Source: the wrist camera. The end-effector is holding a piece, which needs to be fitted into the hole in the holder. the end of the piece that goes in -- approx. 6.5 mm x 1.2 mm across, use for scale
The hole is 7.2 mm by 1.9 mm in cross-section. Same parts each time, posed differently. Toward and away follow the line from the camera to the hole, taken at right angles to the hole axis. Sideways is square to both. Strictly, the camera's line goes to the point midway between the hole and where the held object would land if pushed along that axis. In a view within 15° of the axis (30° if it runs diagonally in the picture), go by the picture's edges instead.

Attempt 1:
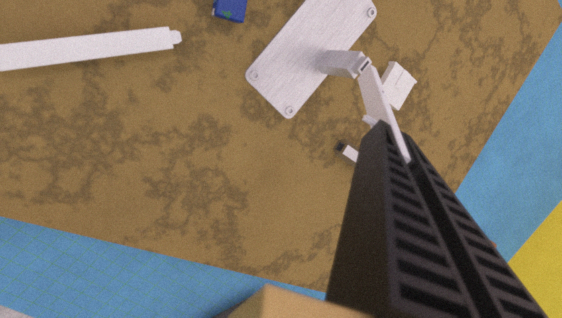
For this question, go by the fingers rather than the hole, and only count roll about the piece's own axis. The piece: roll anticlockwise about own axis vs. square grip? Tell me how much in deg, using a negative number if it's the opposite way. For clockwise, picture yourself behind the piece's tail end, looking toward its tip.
-3
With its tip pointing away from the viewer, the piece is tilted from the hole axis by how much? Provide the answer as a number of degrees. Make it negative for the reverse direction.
26
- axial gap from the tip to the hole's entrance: 3 mm

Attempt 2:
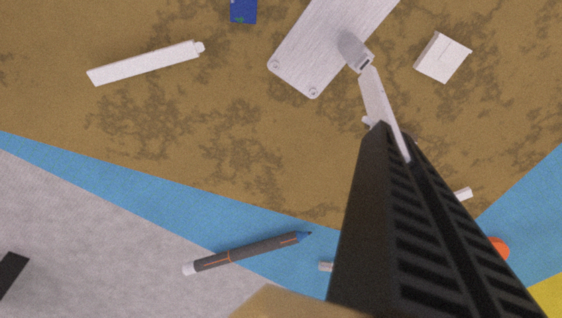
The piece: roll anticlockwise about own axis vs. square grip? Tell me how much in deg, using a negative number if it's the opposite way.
0
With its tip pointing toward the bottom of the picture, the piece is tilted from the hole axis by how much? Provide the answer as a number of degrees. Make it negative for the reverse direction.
-6
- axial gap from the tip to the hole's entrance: 5 mm

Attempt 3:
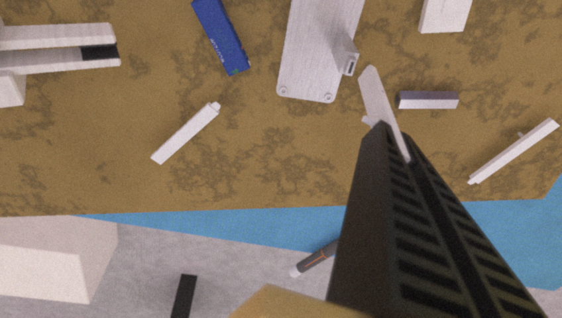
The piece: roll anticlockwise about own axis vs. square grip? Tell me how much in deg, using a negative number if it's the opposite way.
0
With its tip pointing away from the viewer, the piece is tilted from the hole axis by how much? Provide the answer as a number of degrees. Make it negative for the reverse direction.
-1
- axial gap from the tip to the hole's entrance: 6 mm

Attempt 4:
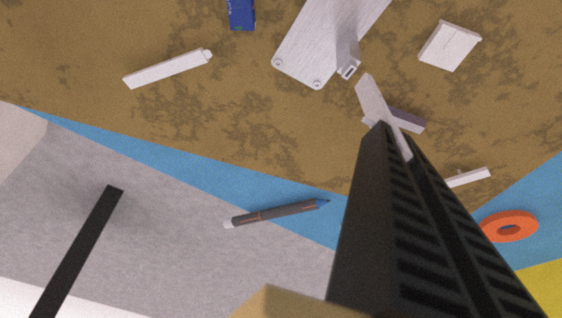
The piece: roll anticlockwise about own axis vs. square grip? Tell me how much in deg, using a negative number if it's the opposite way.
0
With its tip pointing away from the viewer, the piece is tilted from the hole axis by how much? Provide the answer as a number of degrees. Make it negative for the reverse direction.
9
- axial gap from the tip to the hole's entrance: 11 mm

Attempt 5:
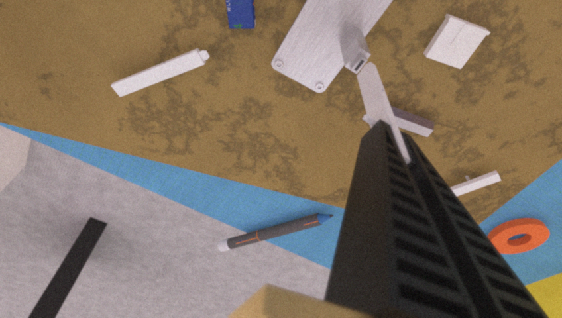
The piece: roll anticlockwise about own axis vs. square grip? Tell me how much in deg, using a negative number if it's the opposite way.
-4
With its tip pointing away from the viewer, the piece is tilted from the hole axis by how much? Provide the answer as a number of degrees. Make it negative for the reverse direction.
-2
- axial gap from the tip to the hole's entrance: 3 mm

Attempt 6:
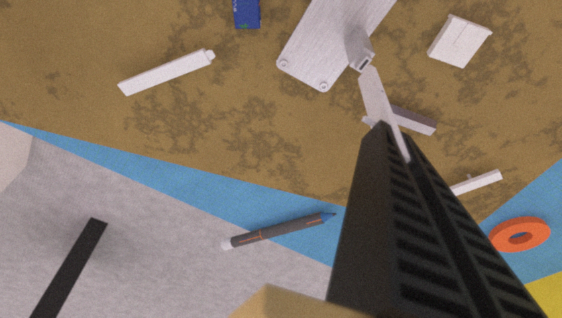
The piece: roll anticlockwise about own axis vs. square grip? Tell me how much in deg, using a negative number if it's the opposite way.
0
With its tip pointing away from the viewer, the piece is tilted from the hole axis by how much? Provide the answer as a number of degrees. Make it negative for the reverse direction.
0
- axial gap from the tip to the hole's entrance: 6 mm

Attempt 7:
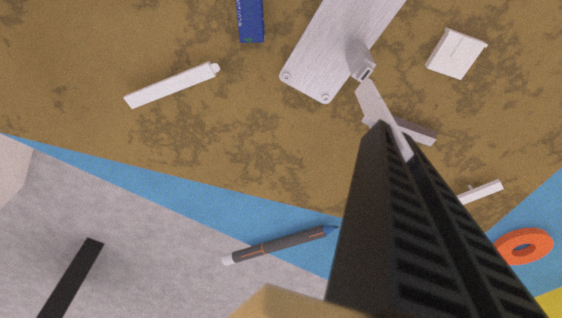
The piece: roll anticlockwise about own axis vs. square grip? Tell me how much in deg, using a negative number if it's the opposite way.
0
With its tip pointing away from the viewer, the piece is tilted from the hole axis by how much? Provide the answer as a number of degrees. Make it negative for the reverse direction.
3
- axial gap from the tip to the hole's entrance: 8 mm

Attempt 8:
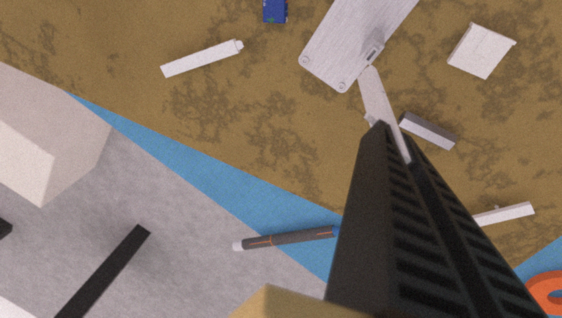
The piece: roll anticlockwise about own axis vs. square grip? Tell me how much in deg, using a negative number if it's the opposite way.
-8
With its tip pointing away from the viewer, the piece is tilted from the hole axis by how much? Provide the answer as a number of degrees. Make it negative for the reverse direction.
-8
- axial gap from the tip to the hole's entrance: 17 mm
